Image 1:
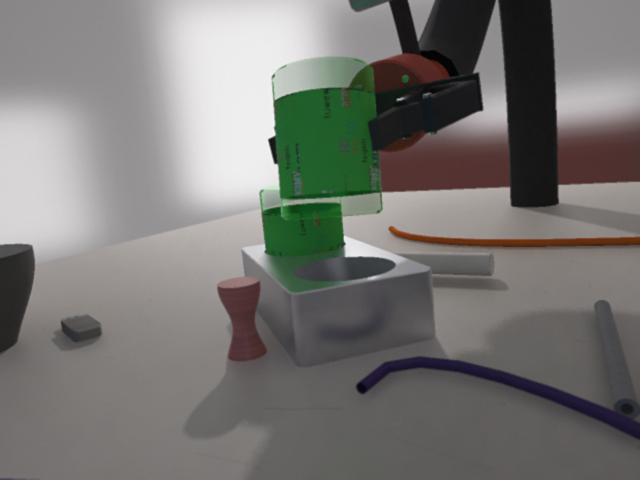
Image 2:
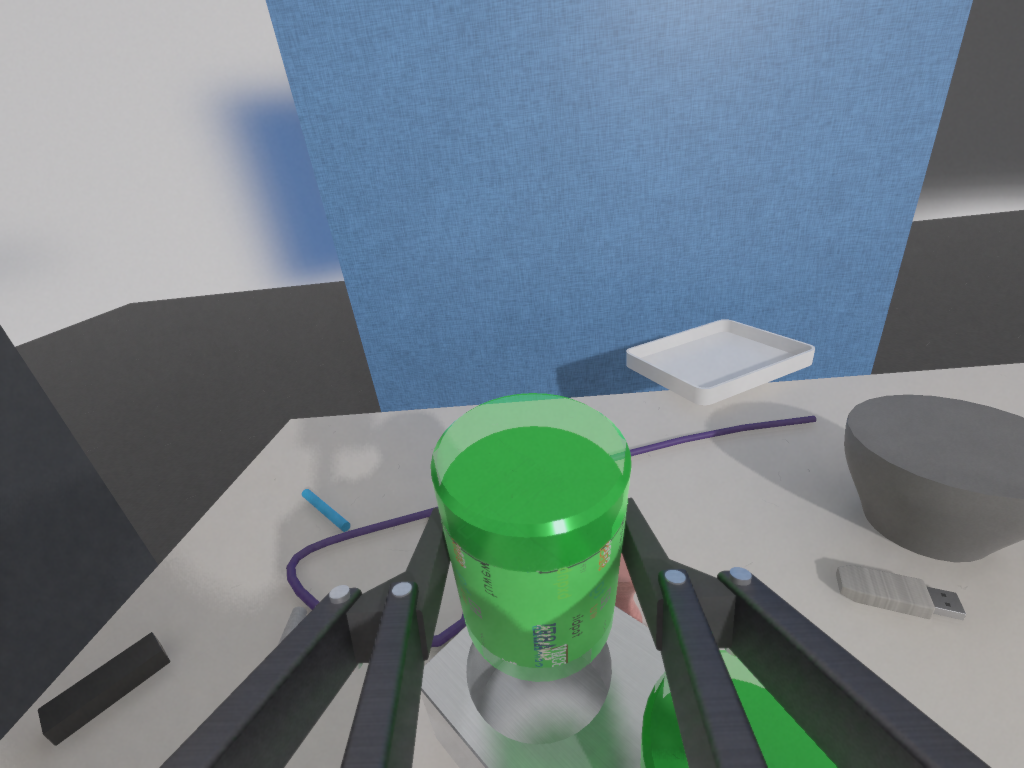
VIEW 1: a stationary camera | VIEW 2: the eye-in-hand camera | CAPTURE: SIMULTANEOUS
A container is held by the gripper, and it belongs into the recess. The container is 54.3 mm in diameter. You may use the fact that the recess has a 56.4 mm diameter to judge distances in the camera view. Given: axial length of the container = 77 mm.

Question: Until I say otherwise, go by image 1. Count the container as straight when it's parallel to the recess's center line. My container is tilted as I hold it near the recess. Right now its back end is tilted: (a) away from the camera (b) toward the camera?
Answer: a
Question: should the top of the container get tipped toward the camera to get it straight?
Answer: yes
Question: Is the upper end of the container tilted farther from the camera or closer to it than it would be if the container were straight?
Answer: farther
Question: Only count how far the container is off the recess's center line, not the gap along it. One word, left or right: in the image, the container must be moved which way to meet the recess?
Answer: right
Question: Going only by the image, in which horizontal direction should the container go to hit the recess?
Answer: Rightward
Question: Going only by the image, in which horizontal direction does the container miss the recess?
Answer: Leftward
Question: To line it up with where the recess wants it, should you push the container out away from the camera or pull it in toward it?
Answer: Push out
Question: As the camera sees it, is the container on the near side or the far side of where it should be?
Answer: the near side
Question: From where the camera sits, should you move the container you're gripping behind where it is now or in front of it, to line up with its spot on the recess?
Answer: Behind
